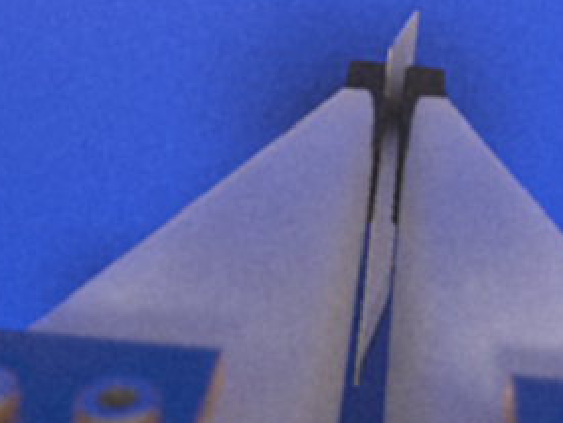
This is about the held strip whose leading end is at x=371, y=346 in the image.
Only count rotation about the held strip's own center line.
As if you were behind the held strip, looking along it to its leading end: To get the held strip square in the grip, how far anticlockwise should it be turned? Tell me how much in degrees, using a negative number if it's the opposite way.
9
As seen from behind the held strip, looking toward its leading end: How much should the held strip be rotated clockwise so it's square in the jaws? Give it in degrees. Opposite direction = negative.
-9
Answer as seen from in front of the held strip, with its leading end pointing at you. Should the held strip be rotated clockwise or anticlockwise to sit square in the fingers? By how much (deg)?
clockwise, 9°
